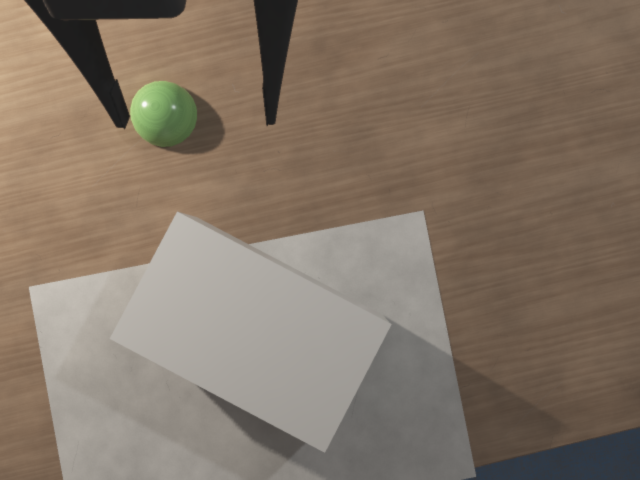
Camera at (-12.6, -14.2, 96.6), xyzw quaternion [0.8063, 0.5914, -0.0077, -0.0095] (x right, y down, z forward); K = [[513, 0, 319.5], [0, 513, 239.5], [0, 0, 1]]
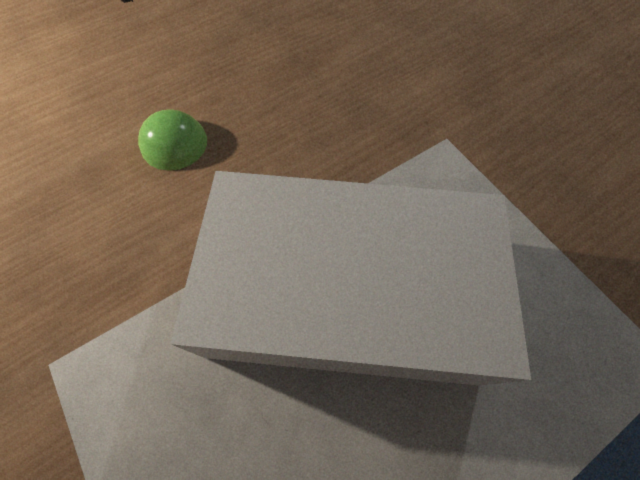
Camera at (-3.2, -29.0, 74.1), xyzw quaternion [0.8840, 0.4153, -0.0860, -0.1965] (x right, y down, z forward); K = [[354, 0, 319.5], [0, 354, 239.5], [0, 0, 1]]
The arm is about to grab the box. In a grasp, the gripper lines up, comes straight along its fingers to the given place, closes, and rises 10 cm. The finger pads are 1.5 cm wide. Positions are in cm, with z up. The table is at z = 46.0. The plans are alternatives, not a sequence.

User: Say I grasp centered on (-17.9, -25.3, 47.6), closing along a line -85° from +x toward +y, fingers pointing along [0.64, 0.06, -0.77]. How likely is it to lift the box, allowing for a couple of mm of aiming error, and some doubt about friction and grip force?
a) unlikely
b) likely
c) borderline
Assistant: a

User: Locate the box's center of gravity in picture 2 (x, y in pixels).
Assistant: (349, 279)

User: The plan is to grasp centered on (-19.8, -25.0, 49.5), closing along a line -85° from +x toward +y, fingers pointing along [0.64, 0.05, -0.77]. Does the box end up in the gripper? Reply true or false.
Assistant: false
